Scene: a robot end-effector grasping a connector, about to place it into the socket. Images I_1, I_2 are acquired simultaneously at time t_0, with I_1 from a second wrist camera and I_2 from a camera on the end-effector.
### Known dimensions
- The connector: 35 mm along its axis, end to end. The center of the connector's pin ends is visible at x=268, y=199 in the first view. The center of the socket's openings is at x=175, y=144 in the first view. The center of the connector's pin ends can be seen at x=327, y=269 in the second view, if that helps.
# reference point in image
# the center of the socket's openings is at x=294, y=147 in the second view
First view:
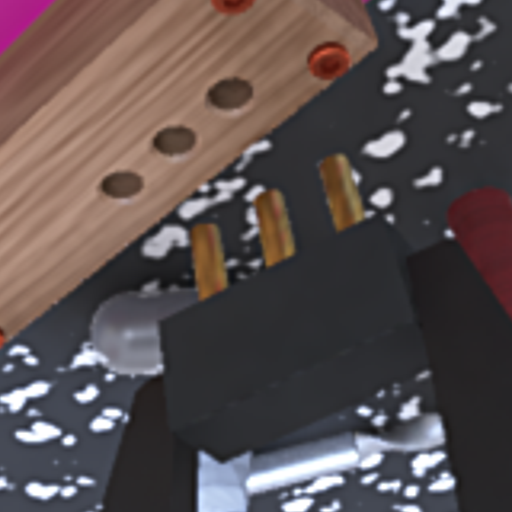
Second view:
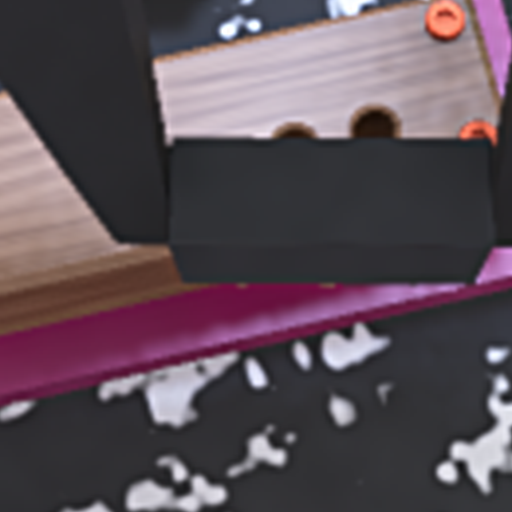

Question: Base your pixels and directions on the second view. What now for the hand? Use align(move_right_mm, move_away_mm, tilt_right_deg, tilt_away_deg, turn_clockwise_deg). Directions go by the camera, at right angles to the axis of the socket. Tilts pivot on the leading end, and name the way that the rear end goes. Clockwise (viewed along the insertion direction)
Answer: align(-4.0, 18.9, -1, 0, -14)
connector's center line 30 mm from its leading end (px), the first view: x=305, y=367
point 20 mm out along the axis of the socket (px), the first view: x=189, y=252
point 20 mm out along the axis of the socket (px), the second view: x=290, y=91
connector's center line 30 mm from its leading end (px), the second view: x=330, y=202
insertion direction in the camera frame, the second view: [0.01, 0.20, 0.98]
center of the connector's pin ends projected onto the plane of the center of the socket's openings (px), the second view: x=327, y=272
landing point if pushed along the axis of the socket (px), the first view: x=266, y=193
